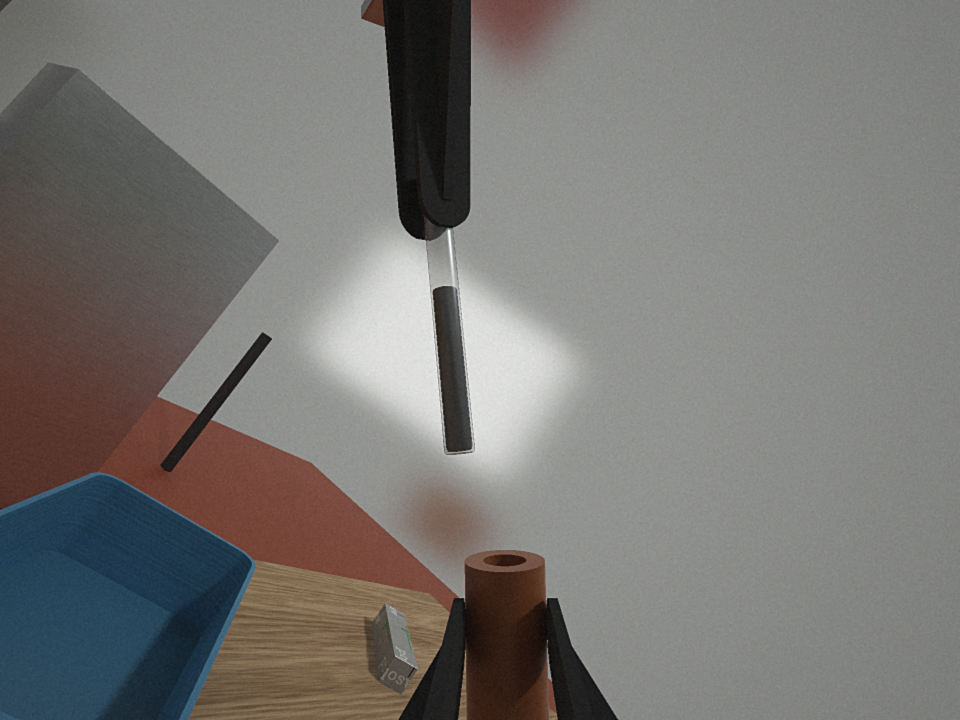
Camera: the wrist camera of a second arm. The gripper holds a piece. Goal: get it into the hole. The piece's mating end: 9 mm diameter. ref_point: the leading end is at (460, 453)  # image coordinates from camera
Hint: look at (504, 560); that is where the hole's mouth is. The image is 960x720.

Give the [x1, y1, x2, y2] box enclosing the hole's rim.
[483, 554, 526, 566]
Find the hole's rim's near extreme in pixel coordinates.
(505, 566)
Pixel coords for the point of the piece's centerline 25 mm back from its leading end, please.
(452, 368)
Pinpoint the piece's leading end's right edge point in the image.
(474, 452)
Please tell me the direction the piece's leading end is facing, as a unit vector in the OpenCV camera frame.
[0.10, 0.97, -0.23]
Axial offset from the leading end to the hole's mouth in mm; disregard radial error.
29.3 mm
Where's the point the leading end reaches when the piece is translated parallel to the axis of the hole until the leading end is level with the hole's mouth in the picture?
(461, 558)
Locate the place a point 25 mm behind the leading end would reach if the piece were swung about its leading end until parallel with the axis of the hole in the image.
(458, 366)
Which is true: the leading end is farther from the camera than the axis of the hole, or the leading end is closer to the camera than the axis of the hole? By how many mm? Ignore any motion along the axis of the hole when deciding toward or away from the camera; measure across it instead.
2.4 mm farther
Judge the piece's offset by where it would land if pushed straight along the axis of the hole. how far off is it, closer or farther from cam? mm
farther, 2.4 mm
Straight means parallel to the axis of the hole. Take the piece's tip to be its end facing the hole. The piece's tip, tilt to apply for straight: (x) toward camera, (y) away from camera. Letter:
y
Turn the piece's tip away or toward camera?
away
